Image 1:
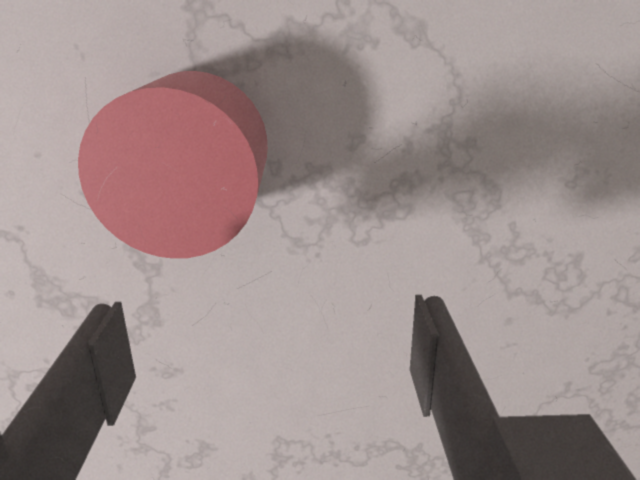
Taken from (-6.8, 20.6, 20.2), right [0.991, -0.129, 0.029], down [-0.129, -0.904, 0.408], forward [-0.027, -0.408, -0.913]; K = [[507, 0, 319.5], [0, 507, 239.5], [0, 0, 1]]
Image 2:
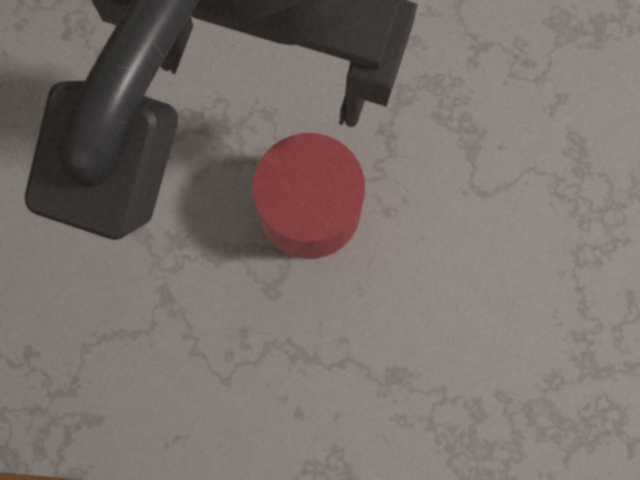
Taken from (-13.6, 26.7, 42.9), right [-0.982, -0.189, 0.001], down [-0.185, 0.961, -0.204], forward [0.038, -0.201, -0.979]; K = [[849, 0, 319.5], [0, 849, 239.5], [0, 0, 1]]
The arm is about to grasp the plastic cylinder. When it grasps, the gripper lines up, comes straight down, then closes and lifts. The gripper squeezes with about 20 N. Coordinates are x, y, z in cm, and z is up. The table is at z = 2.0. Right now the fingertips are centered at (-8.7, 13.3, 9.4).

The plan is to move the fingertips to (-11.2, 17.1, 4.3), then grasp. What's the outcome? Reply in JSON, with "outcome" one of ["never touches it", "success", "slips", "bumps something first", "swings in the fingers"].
{"outcome": "success"}

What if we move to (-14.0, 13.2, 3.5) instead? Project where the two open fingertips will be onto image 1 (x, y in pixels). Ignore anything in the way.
(36, 263) and (235, 258)

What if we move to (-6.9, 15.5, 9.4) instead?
(177, 252) and (481, 246)

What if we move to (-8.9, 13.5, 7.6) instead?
(138, 298) and (390, 292)

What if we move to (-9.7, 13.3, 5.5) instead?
(135, 273) and (357, 268)

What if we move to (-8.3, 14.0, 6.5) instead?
(166, 262) and (405, 257)
